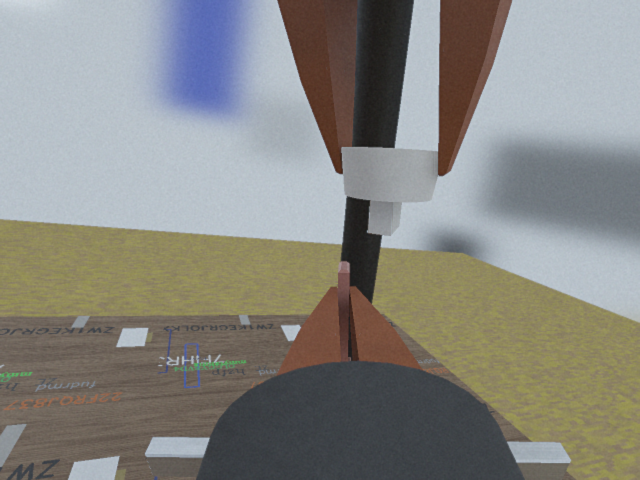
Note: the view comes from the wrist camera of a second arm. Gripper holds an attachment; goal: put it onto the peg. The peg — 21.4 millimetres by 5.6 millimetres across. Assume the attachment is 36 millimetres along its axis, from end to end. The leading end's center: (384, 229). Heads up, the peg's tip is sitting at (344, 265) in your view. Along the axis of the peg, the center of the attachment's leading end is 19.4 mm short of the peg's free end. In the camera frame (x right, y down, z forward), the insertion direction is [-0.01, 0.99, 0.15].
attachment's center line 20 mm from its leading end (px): (388, 187)
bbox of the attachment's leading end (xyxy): [367, 223, 399, 236]
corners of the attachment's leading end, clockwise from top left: (367, 233), (378, 223), (399, 226), (391, 236)
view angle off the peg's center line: 77°
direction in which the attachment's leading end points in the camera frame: [-0.05, 0.97, 0.23]
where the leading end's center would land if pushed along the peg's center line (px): (383, 269)

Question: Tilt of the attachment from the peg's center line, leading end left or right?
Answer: left

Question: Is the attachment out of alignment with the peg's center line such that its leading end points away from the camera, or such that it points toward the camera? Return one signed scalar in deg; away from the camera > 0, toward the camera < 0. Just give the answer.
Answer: 5

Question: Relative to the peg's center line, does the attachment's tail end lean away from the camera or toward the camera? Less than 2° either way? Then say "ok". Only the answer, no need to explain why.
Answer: toward

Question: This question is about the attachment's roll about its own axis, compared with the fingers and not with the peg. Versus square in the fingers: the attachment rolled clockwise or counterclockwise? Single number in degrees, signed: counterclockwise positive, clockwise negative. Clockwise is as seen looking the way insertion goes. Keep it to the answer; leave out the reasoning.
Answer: 10

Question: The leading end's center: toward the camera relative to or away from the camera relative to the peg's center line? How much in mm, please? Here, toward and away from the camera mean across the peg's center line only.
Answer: Hard to tell from this view: somewhere between 10.0 mm toward and 0.0 mm. I'd look again from closer, or from another side.

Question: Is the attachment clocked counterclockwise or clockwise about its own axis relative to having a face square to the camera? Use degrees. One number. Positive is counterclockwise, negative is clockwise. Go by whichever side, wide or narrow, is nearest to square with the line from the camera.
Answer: -9

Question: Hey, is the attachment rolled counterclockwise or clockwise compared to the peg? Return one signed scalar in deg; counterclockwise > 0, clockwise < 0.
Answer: -16

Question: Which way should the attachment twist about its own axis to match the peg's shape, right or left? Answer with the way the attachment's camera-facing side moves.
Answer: right
